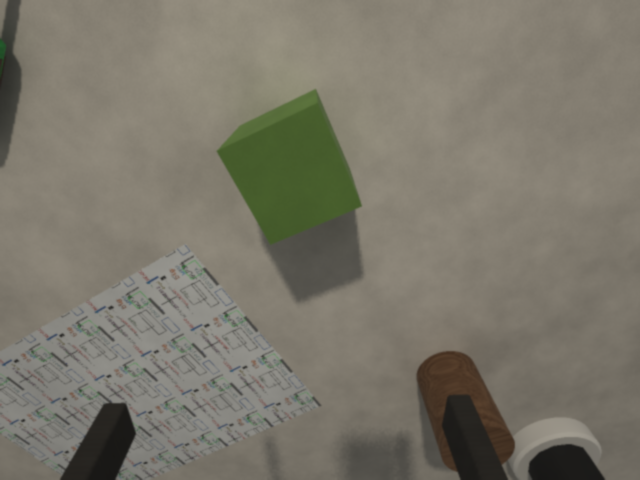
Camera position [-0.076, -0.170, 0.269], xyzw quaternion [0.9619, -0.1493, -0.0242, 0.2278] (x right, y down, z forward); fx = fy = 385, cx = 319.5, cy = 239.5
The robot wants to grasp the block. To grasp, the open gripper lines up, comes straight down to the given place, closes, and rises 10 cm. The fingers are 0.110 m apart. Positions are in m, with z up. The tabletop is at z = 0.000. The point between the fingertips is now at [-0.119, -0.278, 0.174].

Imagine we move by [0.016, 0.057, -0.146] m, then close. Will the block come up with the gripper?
Yes.

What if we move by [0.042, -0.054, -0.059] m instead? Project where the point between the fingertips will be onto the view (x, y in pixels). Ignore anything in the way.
[402, 370]

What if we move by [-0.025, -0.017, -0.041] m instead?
[256, 375]

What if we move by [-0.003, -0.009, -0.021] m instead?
[292, 387]

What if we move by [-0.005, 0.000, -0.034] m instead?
[282, 351]
